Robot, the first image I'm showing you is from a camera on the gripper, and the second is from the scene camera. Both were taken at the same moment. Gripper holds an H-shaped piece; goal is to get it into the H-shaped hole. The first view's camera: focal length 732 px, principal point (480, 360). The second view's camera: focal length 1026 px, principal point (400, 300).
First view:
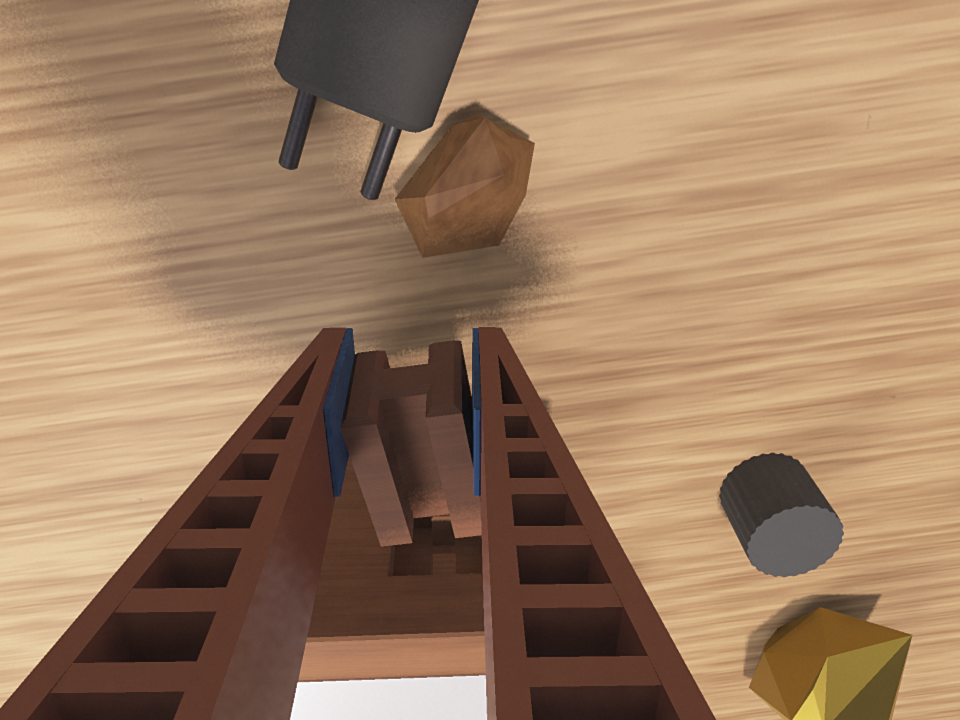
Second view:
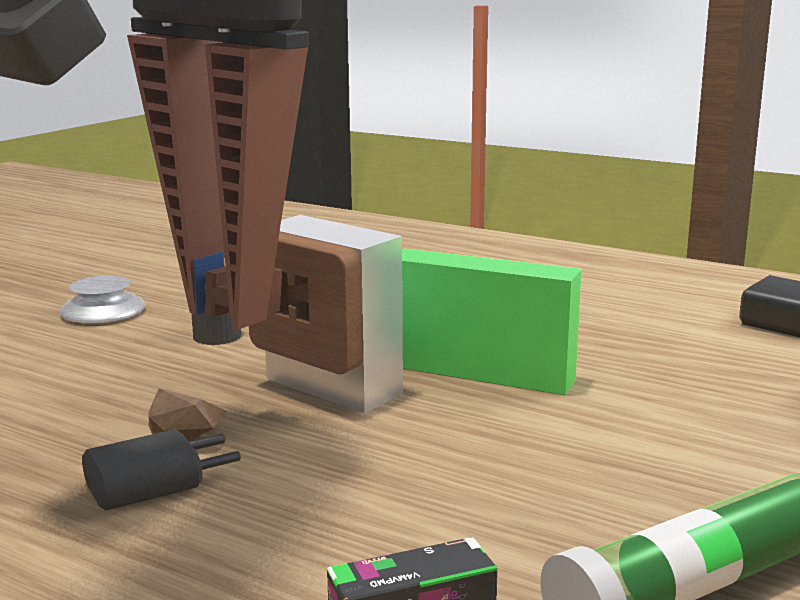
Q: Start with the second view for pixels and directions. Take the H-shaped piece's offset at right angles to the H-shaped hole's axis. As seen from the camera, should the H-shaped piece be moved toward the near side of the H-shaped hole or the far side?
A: far
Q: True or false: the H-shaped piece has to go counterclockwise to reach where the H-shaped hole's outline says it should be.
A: True.
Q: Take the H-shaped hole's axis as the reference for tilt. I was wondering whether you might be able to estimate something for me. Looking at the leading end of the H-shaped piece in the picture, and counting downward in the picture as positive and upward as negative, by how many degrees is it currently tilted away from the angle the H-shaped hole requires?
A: +2°
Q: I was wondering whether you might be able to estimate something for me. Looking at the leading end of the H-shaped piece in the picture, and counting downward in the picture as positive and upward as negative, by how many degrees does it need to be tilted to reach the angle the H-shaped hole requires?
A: -2°
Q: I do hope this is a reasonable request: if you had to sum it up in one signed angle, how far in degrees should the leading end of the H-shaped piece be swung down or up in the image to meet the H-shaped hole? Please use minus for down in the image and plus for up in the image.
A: +2°
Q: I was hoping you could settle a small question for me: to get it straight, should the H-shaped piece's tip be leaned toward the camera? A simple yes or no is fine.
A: Yes
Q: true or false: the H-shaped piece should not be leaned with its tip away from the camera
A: true
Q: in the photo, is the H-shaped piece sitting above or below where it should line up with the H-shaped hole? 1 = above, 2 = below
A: 1
